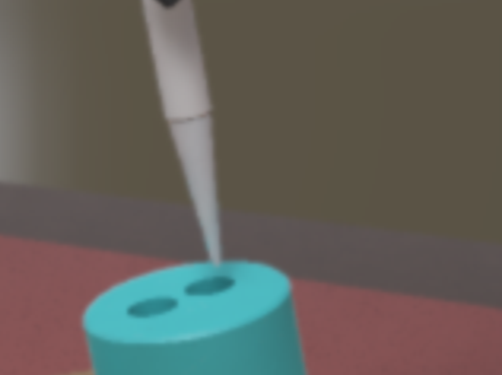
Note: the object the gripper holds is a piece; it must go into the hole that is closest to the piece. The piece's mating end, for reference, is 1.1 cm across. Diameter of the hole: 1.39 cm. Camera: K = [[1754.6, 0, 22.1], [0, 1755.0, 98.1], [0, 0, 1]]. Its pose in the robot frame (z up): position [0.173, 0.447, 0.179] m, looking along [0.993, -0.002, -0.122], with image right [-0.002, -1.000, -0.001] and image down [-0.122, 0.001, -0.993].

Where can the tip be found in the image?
(217, 263)
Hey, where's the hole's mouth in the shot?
(209, 286)
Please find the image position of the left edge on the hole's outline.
(183, 291)
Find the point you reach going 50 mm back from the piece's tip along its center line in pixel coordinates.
(182, 81)
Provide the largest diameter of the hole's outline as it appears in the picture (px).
52 px
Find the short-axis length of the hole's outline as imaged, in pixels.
17 px
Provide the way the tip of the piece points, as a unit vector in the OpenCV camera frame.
[0.20, 0.95, 0.23]
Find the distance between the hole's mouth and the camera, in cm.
46.9 cm
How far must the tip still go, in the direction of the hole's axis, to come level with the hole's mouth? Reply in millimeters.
6.9 mm
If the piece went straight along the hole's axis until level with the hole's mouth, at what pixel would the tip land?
(221, 288)
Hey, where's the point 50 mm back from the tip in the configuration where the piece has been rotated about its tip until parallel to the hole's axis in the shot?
(182, 80)
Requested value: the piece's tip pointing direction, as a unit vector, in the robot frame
[0.11, -0.20, -0.97]
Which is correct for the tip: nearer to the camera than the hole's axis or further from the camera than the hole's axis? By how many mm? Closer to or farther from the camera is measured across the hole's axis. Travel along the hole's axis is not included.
Unclear from this view: somewhere between 6.0 mm nearer and 5.0 mm further. I'd look again from closer, or from another side.
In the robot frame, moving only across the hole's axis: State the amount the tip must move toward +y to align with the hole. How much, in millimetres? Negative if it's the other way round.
3.0
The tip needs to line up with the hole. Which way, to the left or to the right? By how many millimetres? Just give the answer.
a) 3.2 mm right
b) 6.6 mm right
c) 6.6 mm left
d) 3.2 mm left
d
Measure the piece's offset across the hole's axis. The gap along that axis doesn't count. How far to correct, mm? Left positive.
3.2 mm
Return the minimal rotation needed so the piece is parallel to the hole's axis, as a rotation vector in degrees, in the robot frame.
[0, 1, 0]
